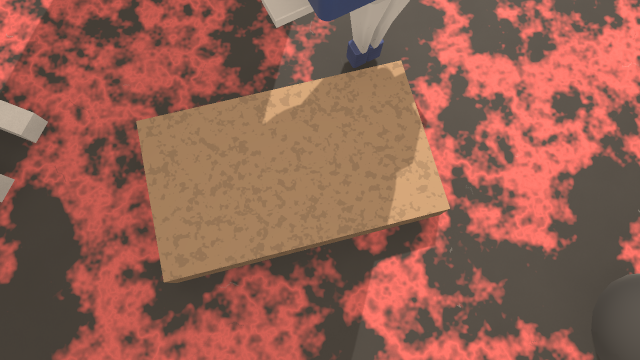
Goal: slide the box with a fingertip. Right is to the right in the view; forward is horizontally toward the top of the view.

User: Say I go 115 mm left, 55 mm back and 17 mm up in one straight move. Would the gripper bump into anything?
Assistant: Yes
